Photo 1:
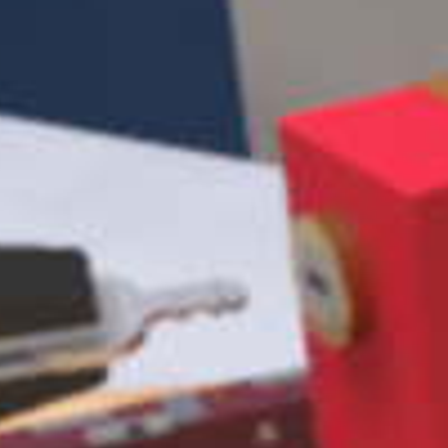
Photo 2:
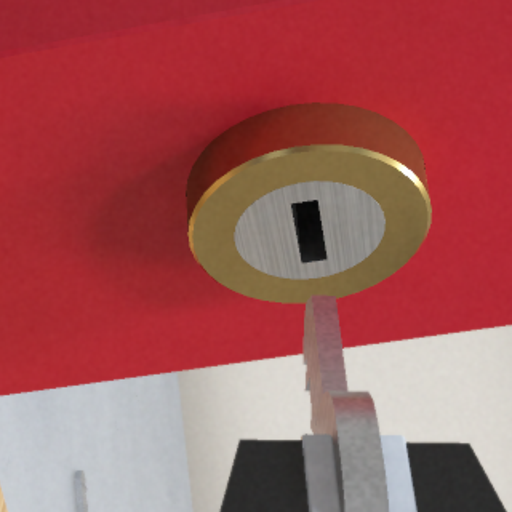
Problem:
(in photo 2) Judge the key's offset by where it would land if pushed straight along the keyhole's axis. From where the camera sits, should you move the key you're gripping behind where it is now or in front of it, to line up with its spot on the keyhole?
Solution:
Behind
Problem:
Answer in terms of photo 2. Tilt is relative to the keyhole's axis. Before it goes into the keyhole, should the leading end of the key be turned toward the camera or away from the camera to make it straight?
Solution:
toward
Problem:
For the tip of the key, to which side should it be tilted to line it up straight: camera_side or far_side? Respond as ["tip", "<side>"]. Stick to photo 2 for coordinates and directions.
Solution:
["tip", "camera_side"]
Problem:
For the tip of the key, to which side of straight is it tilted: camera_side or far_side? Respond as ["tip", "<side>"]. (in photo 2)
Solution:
["tip", "far_side"]
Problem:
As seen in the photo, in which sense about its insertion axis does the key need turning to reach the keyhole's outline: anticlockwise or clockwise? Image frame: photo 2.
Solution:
anticlockwise
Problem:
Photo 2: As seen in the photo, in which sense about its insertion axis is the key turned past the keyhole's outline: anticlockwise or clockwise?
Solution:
clockwise
